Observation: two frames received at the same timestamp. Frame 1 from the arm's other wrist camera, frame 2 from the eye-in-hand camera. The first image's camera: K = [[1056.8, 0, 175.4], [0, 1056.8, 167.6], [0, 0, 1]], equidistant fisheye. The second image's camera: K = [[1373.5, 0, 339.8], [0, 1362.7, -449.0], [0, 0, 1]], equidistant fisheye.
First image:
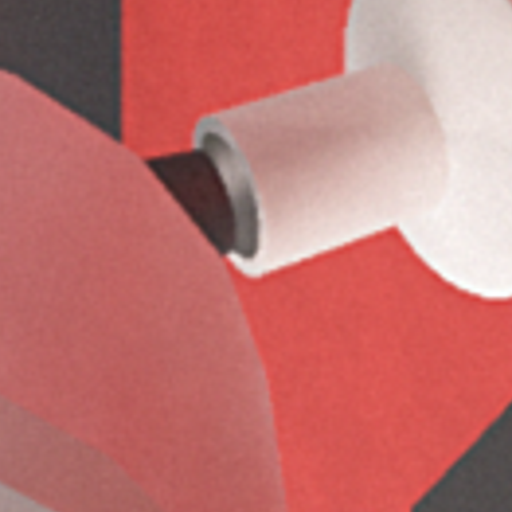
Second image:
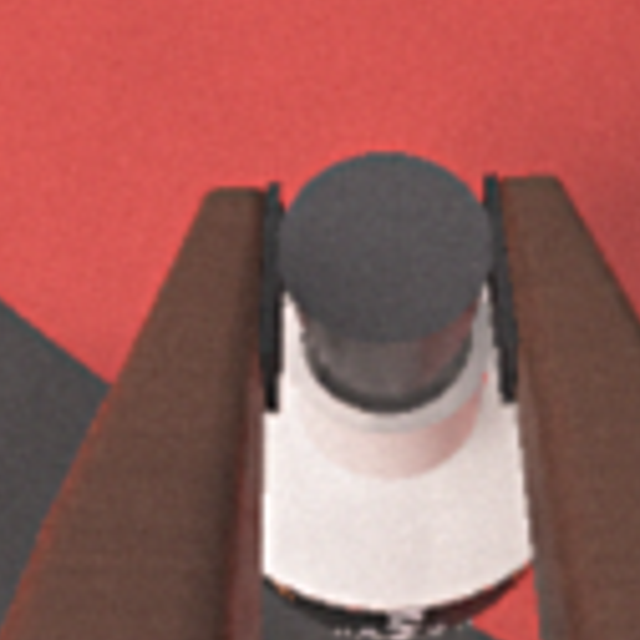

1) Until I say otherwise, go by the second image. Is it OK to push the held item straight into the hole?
Yes. It's lined up and straight, so push it straight in.
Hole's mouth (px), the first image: (228, 196)
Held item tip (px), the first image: (212, 201)
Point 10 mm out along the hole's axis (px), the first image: (170, 215)
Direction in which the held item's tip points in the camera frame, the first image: [0.91, -0.29, 0.30]
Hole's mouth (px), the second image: (386, 336)
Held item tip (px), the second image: (387, 331)
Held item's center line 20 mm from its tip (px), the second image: (385, 281)
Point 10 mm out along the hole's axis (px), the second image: (385, 314)
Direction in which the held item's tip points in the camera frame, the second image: [0.04, 0.76, 0.65]
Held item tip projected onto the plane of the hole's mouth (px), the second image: (387, 337)
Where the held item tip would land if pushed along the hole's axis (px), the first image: (228, 195)
